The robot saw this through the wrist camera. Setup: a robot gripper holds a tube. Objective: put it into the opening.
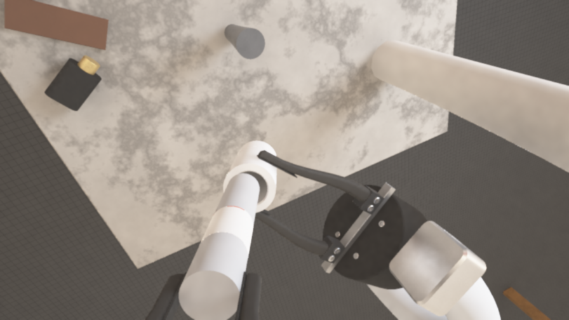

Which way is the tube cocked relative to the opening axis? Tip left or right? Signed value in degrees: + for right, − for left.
0
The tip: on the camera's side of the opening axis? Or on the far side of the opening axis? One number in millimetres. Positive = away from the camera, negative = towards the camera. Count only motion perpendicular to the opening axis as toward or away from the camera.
-0.3
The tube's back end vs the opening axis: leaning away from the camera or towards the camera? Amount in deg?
0 degrees
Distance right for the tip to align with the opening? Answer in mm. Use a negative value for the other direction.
3.5
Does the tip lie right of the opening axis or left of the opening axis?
Left
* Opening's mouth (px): (249, 188)
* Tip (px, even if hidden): (243, 188)
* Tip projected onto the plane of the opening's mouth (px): (243, 186)
